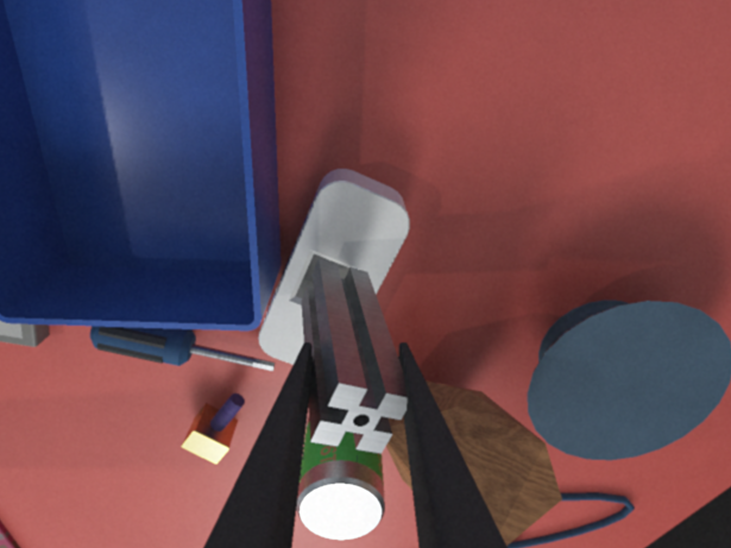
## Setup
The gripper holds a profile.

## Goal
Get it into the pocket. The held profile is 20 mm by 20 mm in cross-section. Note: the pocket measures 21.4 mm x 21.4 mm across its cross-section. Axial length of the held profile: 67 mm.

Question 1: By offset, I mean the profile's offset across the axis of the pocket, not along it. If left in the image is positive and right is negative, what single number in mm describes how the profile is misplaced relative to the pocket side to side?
-3 mm
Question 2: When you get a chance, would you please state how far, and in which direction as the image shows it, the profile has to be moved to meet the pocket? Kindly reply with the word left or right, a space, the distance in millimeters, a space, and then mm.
left 3 mm
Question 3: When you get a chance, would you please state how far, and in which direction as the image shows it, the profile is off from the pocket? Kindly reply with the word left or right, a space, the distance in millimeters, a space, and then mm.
right 3 mm
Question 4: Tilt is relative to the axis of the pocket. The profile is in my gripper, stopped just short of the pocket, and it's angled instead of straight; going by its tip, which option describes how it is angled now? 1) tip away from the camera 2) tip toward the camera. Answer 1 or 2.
2
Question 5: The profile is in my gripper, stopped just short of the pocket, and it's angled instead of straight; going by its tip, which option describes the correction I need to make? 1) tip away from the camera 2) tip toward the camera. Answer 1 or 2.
1
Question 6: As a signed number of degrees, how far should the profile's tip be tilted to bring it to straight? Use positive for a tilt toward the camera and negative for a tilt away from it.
-2.0°
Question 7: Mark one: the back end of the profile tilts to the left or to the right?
right
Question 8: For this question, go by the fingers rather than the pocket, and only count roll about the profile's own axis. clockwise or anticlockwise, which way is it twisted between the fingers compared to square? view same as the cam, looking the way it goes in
clockwise
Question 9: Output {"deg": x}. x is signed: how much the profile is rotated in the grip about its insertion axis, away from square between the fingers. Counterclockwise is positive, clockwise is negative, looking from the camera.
{"deg": -22.1}
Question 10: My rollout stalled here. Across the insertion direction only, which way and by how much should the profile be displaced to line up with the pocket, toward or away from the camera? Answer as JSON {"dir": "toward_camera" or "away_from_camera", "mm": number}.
{"dir": "away_from_camera", "mm": 6}
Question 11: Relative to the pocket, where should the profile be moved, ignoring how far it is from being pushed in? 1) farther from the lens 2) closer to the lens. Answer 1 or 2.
1
